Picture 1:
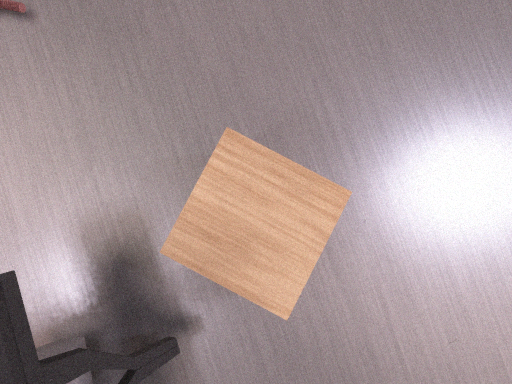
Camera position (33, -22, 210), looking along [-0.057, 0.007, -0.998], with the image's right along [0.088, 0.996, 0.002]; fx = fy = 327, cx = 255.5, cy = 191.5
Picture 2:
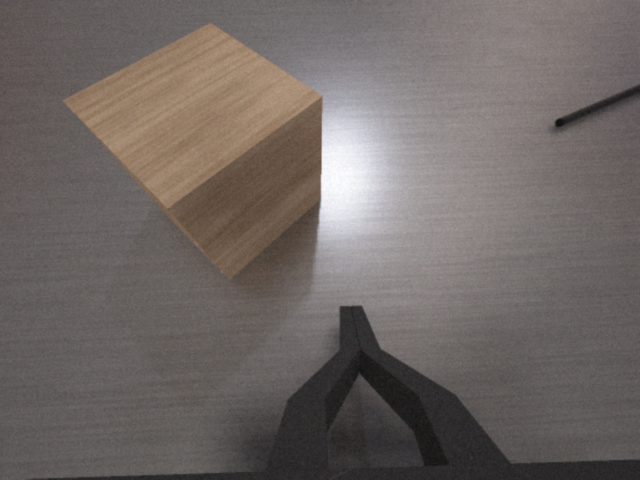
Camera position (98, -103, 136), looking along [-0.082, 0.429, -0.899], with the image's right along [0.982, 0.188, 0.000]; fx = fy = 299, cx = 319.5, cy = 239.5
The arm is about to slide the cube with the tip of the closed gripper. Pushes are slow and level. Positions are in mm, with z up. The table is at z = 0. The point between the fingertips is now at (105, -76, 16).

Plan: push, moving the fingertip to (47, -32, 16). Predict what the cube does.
It slides along with almost no turn.
